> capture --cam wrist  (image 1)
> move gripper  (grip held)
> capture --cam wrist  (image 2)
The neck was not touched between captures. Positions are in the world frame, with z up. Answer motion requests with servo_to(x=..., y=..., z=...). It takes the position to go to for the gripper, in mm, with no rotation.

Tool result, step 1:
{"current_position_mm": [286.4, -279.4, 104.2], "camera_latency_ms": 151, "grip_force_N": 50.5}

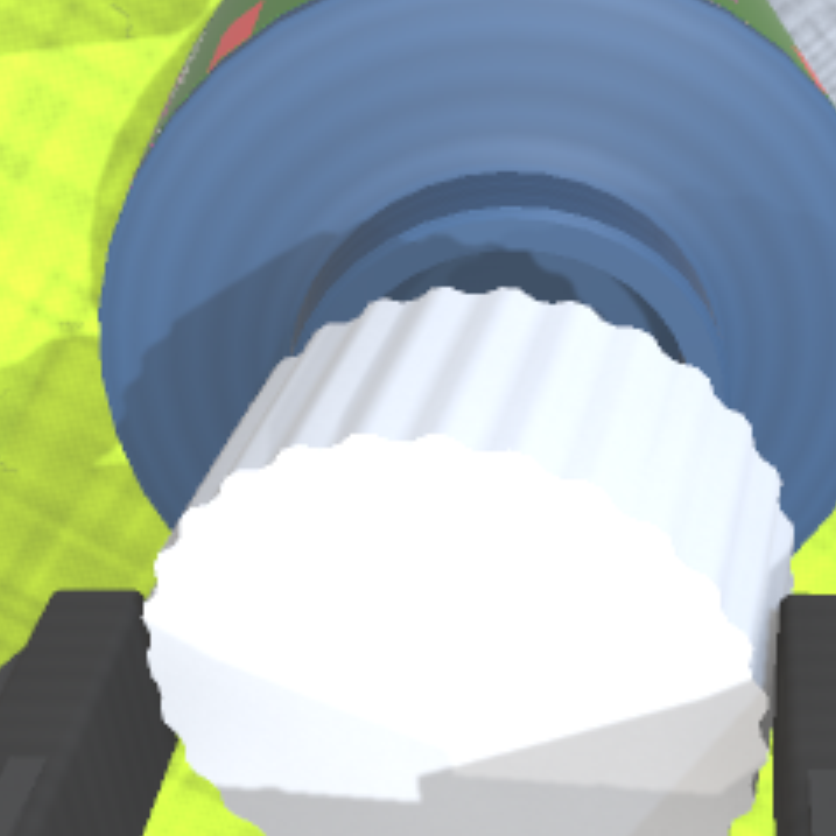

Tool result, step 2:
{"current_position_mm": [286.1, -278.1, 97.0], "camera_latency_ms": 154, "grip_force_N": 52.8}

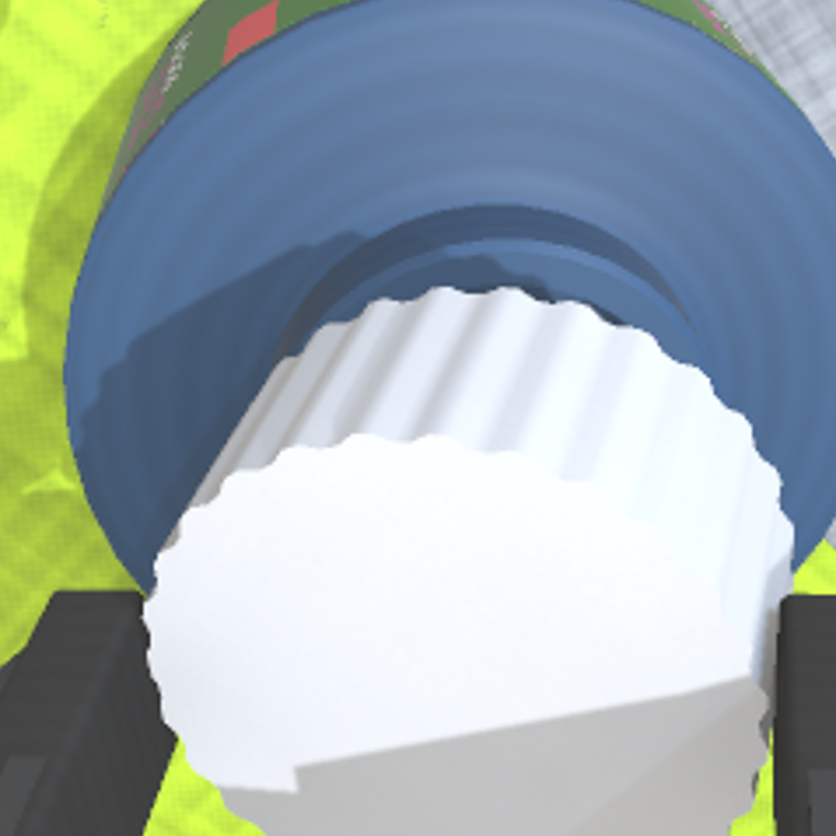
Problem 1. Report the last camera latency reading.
154 ms
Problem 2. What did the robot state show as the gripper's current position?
[286.1, -278.1, 97.0]
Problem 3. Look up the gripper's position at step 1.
[286.4, -279.4, 104.2]
